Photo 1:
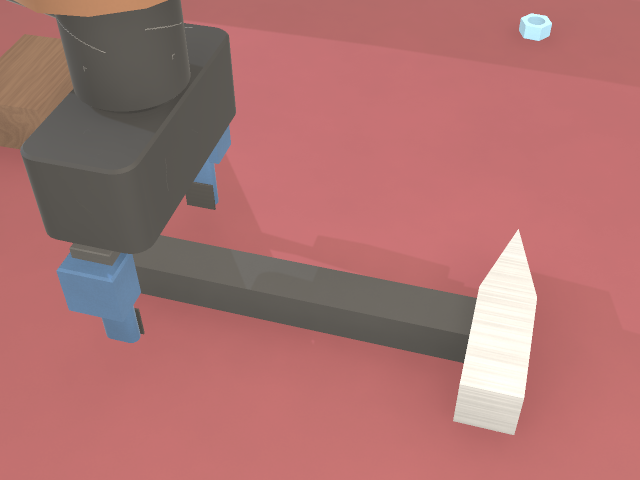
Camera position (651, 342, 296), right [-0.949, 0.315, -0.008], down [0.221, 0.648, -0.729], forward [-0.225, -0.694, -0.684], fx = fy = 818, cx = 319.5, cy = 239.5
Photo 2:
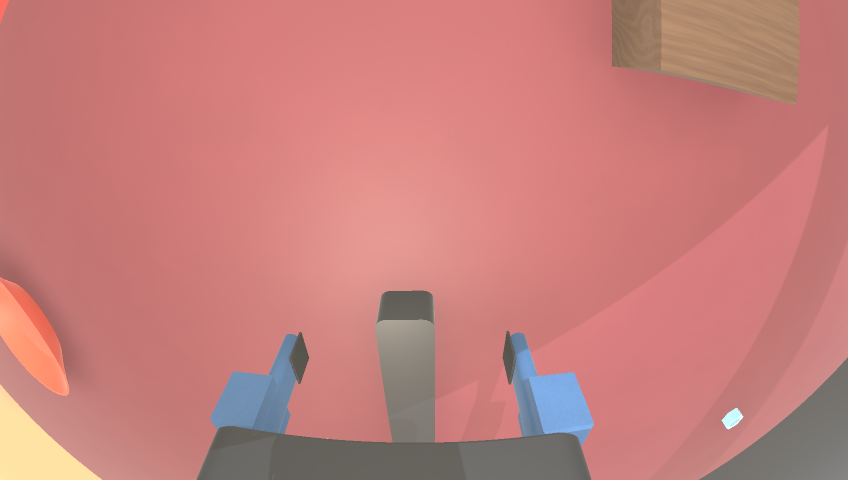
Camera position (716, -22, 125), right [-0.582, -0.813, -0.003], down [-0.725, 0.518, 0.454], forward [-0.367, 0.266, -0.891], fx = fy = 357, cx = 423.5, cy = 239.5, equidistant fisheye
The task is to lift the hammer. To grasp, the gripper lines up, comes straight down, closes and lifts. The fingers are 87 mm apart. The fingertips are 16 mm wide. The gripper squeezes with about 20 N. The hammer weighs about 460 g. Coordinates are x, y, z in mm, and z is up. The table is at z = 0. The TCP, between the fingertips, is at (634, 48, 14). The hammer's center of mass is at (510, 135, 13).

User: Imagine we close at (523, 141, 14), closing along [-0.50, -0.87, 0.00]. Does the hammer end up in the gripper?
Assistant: Yes
